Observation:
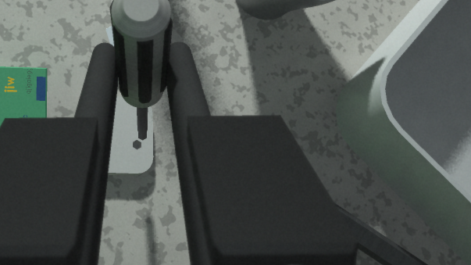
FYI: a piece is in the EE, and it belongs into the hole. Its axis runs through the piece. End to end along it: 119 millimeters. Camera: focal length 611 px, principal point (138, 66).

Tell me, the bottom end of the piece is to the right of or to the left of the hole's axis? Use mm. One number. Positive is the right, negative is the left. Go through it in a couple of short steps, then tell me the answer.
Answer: Tip at (142, 135), hole at (137, 144)
Gap along the axis ≈ 12.2 mm
Pushed straight in, it lands at (136, 141)
Its miss has a component of 0.5 px to the left
Scale that way ≈ 2.23 px/mm
Offset = 0.5 / 2.23 = 0.2 mm
Answer: -0.2
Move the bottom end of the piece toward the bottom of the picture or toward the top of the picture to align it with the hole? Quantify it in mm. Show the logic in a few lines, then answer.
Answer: Tip at (142, 135), hole at (137, 144)
Gap along the axis ≈ 12.2 mm
Pushed straight in, it lands at (136, 141)
Its miss has a component of 2.8 px toward the top of the picture
Scale that way ≈ 2.25 px/mm
Offset = 2.8 / 2.25 = 1.2 mm
Answer: down, 1.2 mm
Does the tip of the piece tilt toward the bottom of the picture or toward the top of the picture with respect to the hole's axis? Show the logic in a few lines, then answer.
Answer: Tip at (142, 135)
50 mm back along its center line: (142, 97)
If it were straight, that would be at (173, 104)
The difference has a component of 6.4 px toward the top of the picture
At about 2.8 px/mm, that's 6.4 / 2.8 = 2.3 mm
Its rear end leans asin(2.3 / 50) = 3° that way, so its tip points toward the bottom of the picture
Answer: down
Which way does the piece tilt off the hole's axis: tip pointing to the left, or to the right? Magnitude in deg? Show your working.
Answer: Tip at (142, 135)
50 mm back along its center line: (142, 97)
If it were straight, that would be at (173, 104)
The difference has a component of 30.7 px to the left
At about 2.83 px/mm, that's 30.7 / 2.83 = 10.8 mm
Its rear end leans asin(10.8 / 50) = 12° that way, so its tip points to the right
Answer: right, 12°
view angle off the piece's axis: 15°
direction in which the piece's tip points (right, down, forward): [0.01, 0.37, 0.93]
